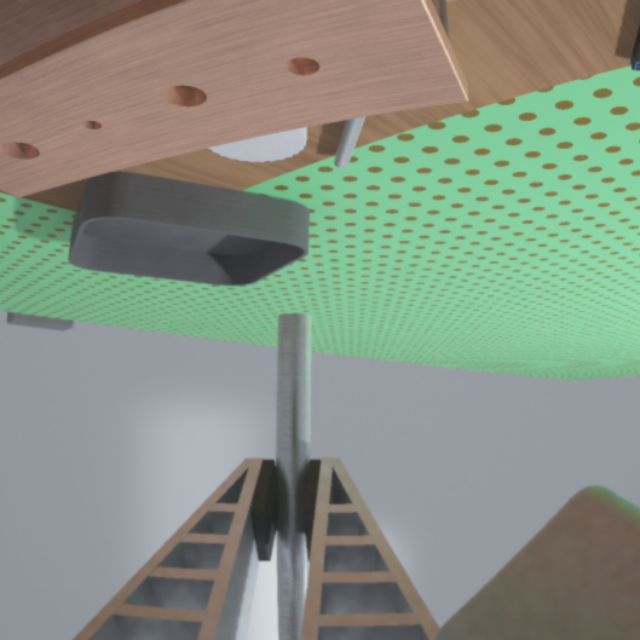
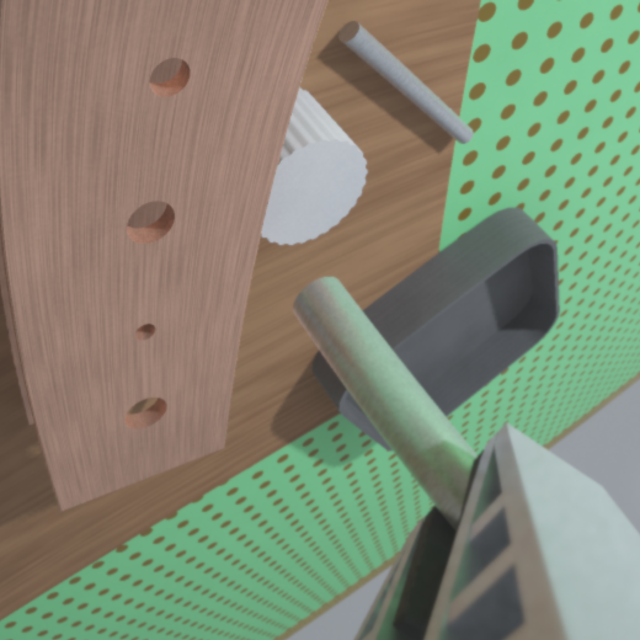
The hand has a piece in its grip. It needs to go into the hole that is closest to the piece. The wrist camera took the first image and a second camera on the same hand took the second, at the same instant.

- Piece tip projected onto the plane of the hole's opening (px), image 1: [304, 66]
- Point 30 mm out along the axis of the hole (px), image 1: [297, 183]
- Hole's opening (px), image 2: [170, 77]
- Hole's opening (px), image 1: [302, 66]
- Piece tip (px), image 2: [317, 297]
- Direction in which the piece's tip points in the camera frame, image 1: [0.00, -0.99, 0.16]
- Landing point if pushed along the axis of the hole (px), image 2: [171, 75]
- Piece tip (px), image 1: [294, 316]
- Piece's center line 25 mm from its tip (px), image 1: [293, 439]
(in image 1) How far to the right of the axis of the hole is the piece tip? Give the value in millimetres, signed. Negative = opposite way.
+0.4
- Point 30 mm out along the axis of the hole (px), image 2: [226, 168]
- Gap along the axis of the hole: 59.0 mm
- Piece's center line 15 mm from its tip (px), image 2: [383, 387]
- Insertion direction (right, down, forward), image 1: [0.00, -0.99, 0.16]
